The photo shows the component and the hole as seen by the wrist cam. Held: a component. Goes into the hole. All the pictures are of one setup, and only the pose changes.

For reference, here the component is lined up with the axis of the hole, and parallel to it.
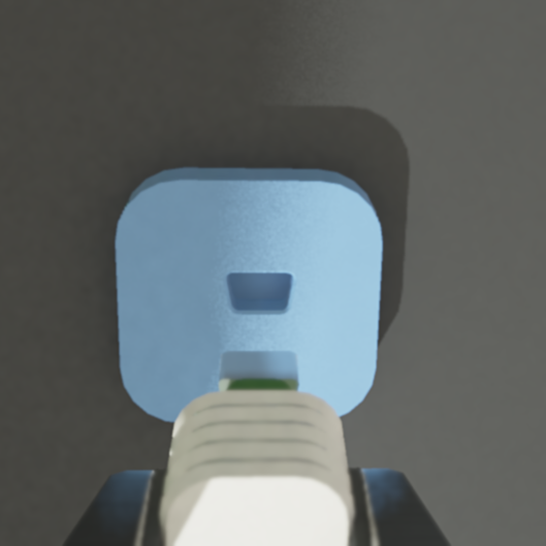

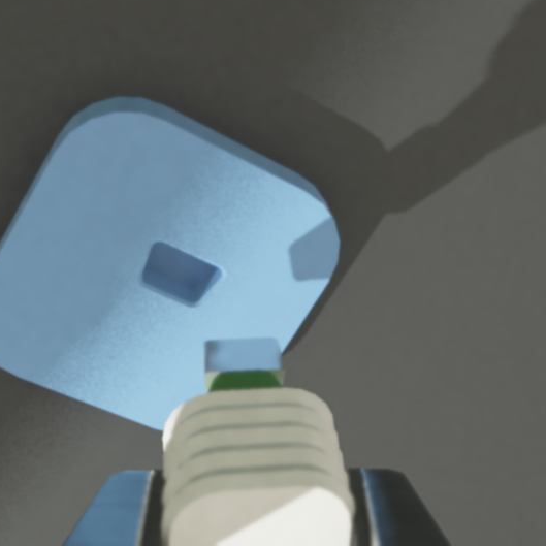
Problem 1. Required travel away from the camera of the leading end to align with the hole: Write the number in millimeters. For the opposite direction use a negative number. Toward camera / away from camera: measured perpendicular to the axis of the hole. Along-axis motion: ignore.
-10.0
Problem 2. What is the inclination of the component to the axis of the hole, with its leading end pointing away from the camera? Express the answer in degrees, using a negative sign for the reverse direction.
0
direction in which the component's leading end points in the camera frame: [-0.14, -0.38, 0.91]

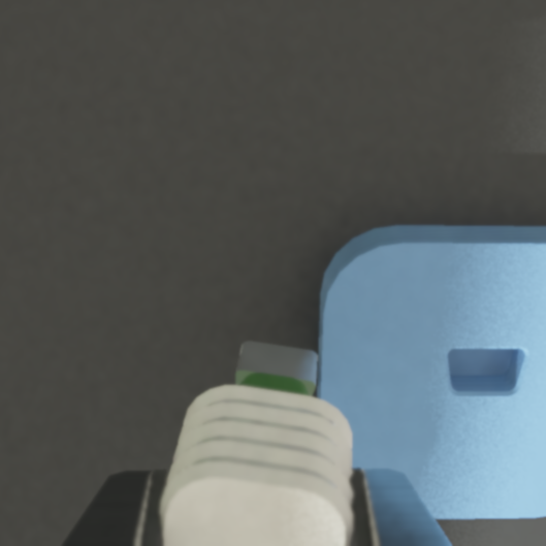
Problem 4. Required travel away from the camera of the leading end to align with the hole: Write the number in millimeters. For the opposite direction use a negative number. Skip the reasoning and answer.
10.4
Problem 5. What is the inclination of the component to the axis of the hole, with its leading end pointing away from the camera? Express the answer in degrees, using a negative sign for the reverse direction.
-1
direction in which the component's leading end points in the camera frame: [0.03, -0.33, 0.94]

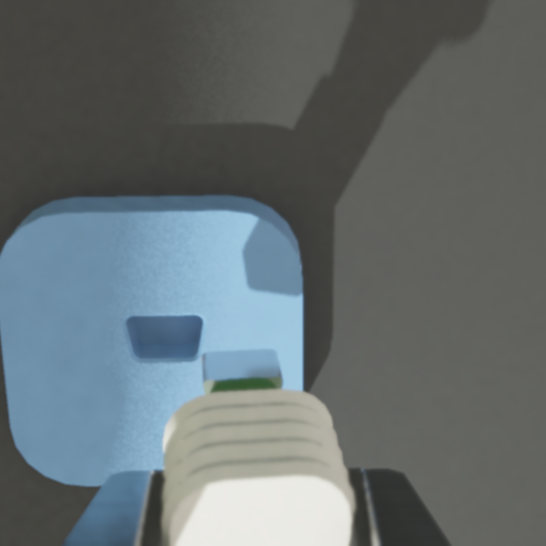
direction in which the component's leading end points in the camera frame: [-0.15, -0.30, 0.94]

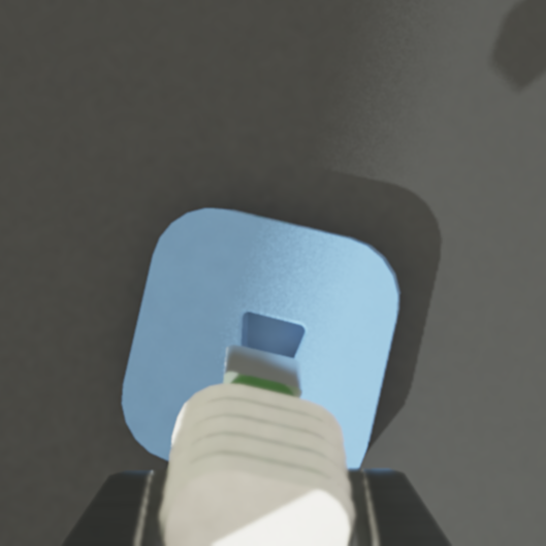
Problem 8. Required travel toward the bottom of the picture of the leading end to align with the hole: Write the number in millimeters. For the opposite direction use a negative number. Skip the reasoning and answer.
-0.9
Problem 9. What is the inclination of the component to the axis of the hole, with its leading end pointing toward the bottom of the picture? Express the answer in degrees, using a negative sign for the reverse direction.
-20
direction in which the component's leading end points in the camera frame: [-0.05, -0.30, 0.95]
